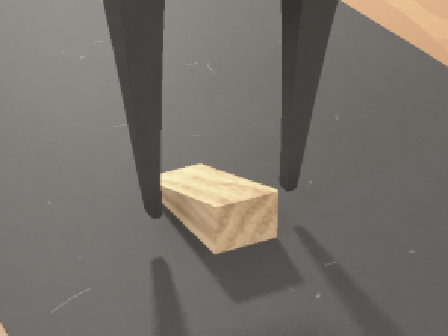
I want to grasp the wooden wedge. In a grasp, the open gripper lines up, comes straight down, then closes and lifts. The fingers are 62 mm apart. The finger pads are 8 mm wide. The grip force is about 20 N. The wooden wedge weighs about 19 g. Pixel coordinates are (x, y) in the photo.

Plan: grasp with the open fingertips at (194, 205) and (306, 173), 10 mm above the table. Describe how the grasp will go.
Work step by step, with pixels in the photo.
Way in: a finger hits the wooden wedge at (190, 197).
Answer: A finger hits the wooden wedge on the way in.
